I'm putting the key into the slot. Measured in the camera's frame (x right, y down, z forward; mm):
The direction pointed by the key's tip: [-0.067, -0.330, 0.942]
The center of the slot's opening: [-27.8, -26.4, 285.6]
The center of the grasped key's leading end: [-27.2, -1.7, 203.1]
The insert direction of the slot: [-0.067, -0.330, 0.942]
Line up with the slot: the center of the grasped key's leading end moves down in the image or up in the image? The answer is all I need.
down
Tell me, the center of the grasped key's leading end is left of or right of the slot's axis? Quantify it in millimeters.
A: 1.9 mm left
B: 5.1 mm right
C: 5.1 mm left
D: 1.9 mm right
C
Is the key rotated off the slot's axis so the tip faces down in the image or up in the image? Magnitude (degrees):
0°
